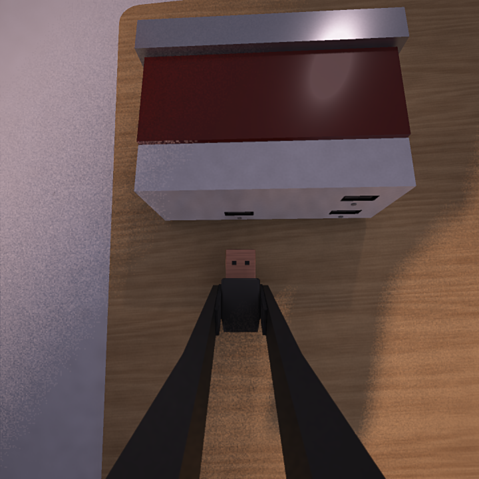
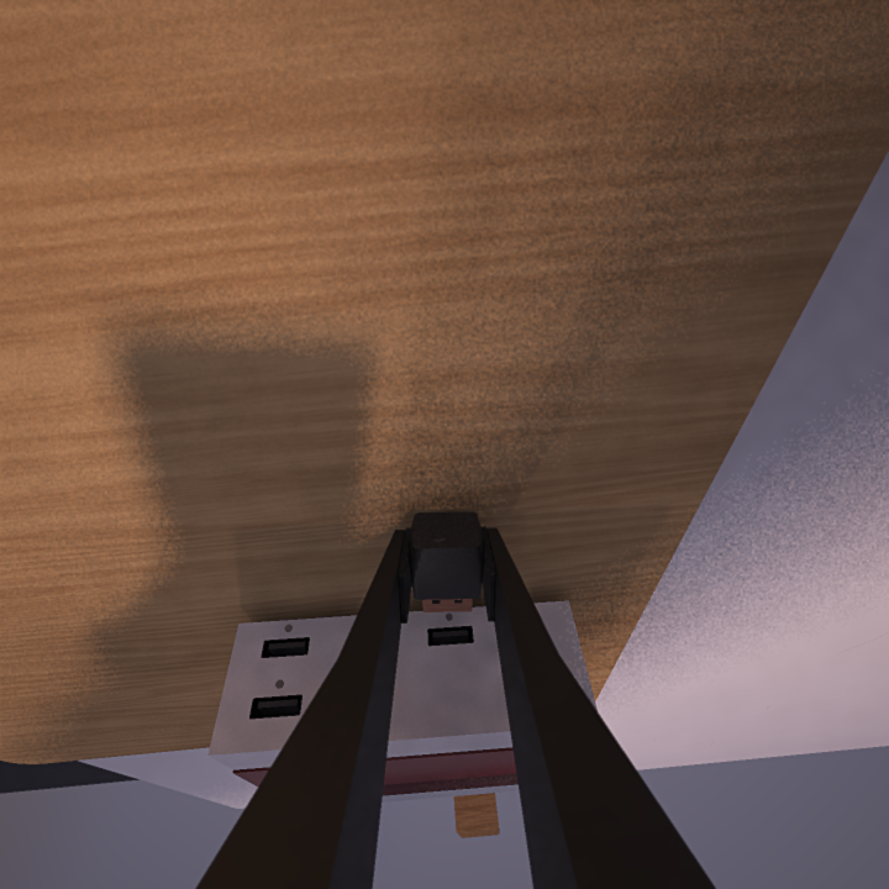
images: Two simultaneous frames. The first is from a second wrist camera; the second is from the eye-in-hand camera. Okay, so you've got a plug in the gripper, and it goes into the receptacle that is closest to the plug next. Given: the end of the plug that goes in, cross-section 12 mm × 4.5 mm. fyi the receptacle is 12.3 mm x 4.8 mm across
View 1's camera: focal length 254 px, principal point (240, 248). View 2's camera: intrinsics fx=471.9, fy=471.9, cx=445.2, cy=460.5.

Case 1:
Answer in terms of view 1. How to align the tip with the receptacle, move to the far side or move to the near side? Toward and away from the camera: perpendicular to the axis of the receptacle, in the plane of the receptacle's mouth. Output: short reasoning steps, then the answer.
View 1: tip at (240, 250), receptacle at (239, 213)
View 2: tip at (447, 603), receptacle at (450, 635)
Let g be the gap along the axis, d the offset away from view 1's camera, and s the offset to the right in view 1
s ≈ 0.7 mm
In view 1 it looks 15.1 mm out along the axis: 0.94 g + 0.33 d = 15.1
In view 2 it looks 7.4 mm out along the axis: 0.38 g + 0.93 d - 0.02 s = 7.4
Solving: g = 15.5 mm, d = 1.6 mm
So: Near side

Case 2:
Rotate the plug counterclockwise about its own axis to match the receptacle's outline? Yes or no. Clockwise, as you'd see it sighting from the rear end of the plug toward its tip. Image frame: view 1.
Yes
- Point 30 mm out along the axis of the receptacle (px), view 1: (238, 285)
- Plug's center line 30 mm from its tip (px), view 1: (240, 325)
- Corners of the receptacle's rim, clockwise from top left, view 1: (223, 212), (253, 211), (253, 215), (225, 215)
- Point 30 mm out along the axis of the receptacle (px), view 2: (450, 581)
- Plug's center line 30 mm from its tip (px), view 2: (446, 535)
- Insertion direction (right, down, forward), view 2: [0.01, 0.68, 0.74]
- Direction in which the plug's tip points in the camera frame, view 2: [0.01, 0.68, 0.73]
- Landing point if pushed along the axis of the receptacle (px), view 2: (447, 629)
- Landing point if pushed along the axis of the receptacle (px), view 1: (240, 215)

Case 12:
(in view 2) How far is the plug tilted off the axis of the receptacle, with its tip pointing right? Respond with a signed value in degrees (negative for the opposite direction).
0
